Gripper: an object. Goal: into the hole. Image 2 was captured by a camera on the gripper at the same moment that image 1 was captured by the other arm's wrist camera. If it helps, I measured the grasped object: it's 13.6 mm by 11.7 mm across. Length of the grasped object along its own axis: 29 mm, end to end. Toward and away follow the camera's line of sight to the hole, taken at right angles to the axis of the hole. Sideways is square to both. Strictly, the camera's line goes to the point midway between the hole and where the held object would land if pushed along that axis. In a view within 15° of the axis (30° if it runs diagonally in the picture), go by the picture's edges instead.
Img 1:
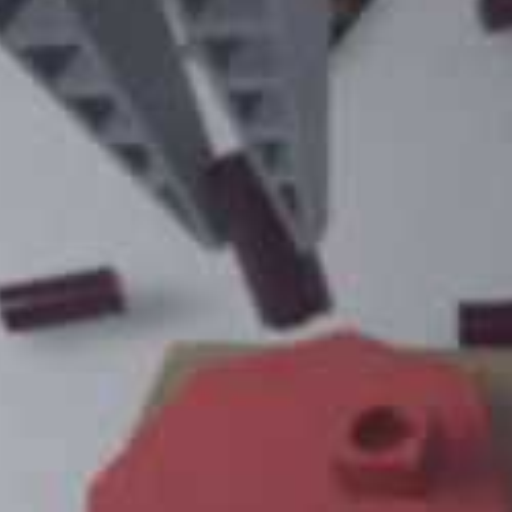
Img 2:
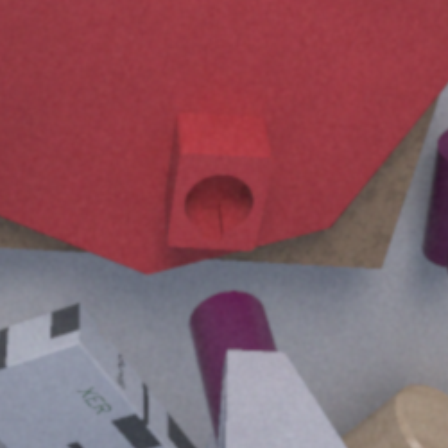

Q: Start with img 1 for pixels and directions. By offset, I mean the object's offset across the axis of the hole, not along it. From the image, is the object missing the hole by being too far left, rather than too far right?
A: Yes
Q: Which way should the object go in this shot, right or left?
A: It should go right.
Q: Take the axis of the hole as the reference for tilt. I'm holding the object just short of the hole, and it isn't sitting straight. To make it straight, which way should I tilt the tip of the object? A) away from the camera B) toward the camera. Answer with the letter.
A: A
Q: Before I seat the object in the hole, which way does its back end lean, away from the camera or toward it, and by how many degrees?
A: Away from the camera, by 5 degrees.
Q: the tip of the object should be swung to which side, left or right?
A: right
